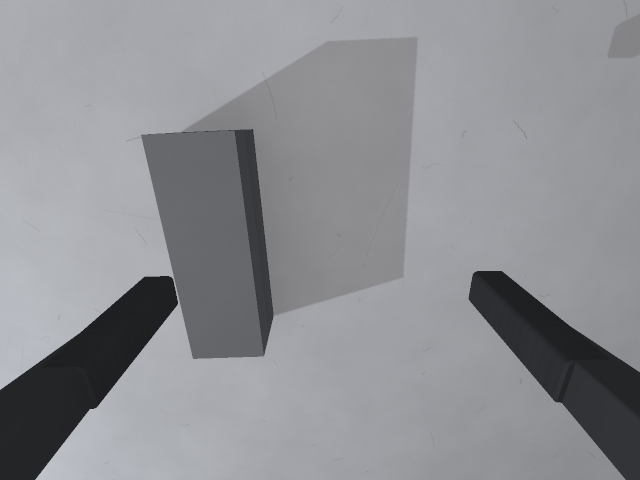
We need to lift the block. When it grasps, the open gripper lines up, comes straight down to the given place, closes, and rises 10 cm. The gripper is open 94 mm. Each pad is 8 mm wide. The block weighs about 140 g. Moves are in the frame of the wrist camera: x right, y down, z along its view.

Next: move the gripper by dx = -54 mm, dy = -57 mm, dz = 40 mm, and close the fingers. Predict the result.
It's held firmly, and lifts cleanly.
